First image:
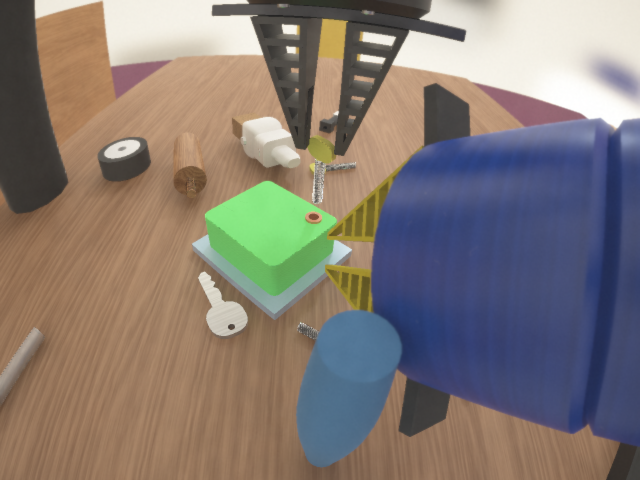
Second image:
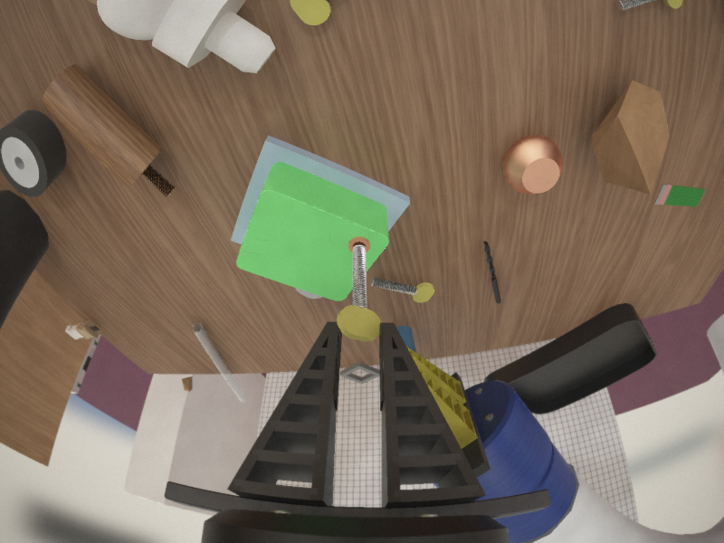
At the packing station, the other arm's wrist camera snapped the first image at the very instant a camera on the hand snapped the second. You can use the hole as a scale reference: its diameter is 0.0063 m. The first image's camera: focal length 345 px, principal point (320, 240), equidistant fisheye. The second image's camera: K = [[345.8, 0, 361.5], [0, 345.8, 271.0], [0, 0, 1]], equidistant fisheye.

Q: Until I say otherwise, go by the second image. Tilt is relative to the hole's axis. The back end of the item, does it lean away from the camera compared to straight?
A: Yes
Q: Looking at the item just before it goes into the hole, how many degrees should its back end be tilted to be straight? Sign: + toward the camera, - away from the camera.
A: +7°
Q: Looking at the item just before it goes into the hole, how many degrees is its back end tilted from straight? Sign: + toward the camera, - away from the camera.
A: -7°
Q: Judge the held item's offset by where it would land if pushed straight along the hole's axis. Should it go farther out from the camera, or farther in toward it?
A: Farther out from the camera, 5.9 mm.
